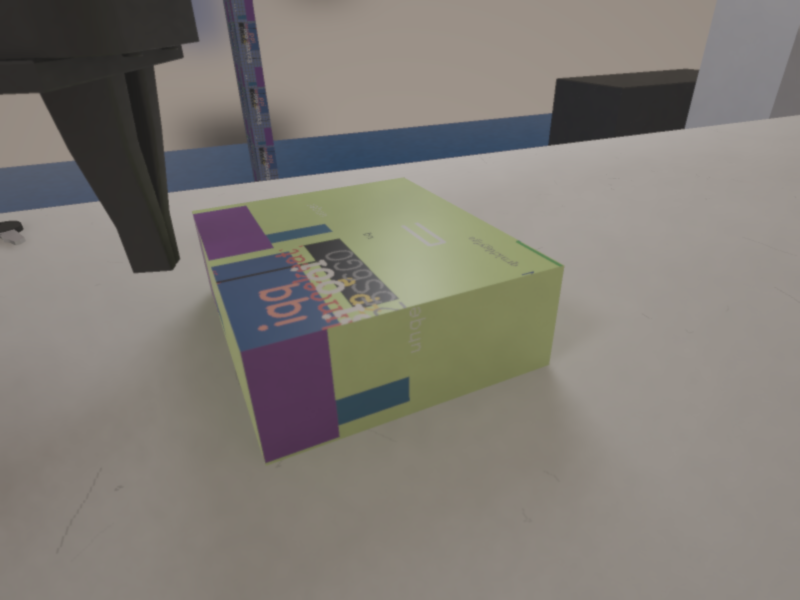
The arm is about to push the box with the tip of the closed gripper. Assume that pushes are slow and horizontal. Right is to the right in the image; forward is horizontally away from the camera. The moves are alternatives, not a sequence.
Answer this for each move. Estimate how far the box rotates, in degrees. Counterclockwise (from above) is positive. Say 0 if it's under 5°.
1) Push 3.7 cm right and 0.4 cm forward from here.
0
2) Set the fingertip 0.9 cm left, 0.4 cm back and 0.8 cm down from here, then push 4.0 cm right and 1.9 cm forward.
-11
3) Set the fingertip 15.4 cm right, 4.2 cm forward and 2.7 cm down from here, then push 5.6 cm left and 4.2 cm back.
-20
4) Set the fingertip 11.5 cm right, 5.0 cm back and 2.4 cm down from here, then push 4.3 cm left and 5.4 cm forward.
0
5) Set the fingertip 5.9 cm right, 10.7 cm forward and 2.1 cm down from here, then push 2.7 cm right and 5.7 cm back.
-17
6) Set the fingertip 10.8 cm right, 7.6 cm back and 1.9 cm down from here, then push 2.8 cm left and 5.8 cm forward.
0
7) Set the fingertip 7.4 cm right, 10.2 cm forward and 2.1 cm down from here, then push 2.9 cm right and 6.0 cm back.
-27
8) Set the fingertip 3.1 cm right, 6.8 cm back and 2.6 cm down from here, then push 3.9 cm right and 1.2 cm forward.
18
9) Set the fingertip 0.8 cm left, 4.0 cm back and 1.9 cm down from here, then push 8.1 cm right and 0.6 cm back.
27
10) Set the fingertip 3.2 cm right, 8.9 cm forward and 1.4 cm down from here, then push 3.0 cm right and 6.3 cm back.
0
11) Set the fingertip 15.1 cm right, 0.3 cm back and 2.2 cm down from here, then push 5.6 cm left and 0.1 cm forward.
-18
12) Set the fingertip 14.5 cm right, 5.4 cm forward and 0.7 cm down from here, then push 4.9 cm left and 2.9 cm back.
0
